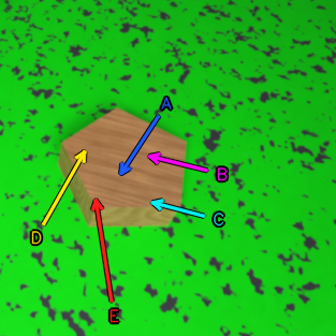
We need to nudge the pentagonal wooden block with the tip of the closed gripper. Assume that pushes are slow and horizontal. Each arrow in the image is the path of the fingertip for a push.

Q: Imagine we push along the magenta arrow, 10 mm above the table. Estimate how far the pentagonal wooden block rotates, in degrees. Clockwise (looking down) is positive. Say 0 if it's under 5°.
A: -24
